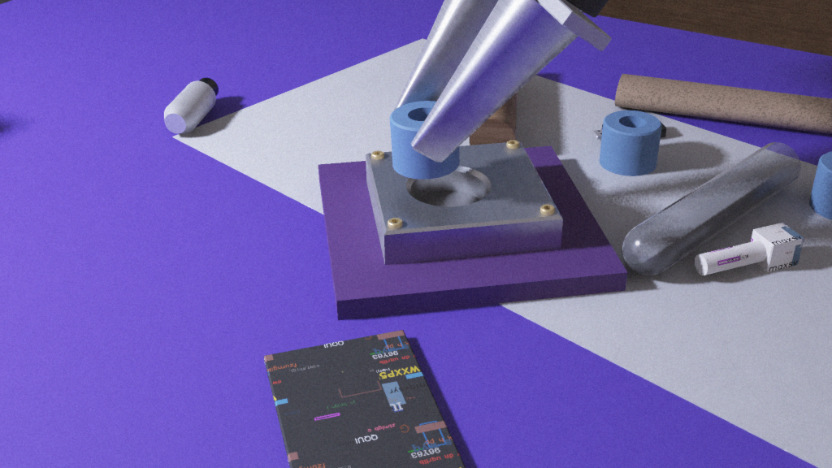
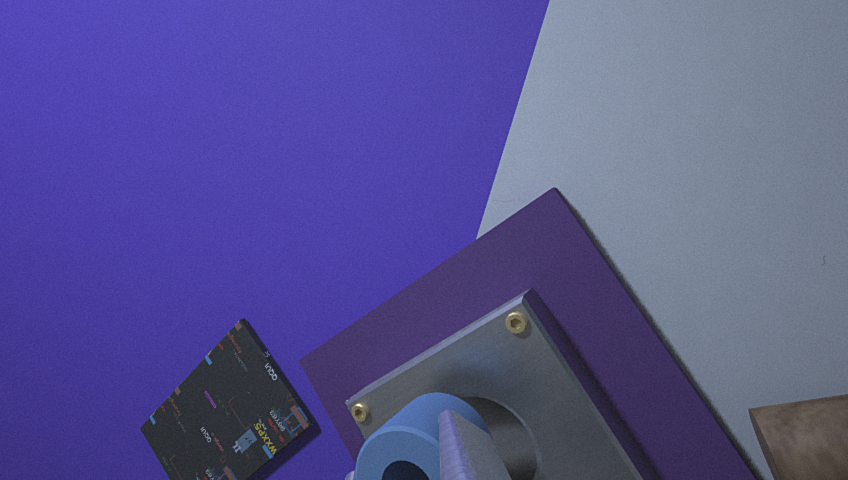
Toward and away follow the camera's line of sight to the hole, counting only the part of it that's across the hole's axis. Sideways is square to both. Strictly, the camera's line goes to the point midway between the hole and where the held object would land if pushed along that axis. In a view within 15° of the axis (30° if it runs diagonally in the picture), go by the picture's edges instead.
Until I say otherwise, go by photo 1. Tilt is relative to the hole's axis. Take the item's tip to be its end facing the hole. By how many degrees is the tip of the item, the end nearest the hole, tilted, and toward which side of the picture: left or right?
2° to the right

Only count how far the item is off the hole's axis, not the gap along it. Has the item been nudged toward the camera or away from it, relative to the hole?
Toward it

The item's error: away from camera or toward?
Toward the camera.

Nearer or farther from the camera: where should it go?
farther

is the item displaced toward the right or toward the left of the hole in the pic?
toward the left

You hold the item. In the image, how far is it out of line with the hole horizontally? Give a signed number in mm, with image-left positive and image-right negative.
+10.1 mm
